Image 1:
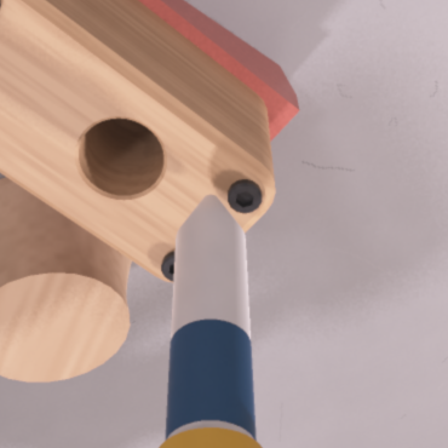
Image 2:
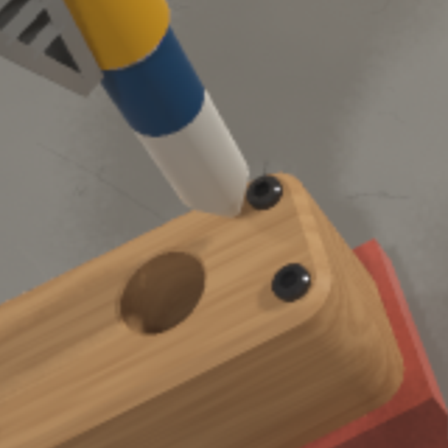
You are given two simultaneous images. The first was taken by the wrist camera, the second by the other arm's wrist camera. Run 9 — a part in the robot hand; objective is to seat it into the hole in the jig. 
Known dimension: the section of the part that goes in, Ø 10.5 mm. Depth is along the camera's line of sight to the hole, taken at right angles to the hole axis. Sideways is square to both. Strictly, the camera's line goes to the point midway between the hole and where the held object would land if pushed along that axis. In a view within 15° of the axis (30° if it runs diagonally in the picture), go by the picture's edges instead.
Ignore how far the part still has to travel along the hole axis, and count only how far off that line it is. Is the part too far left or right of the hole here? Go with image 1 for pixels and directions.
right

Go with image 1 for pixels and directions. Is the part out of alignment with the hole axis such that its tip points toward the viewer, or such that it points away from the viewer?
toward

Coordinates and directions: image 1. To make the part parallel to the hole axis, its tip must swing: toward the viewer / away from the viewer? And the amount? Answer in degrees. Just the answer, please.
10° away

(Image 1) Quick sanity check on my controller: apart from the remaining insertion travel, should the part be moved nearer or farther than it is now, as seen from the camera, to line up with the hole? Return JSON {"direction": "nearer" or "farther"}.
{"direction": "nearer"}

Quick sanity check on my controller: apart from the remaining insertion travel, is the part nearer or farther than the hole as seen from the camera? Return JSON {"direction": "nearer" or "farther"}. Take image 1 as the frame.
{"direction": "farther"}
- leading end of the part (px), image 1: x=210, y=200
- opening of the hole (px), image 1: x=120, y=159
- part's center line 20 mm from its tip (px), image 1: x=210, y=291
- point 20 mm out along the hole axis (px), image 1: x=102, y=222
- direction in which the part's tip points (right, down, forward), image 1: [0.00, -0.63, 0.78]
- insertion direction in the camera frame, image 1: [0.02, -0.47, 0.88]
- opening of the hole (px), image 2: x=160, y=290
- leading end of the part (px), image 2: x=231, y=210
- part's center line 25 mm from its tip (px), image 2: x=177, y=122
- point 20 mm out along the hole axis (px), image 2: x=89, y=223
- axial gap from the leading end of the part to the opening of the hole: 3.7 mm
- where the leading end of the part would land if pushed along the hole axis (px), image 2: x=242, y=222
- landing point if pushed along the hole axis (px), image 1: x=211, y=190
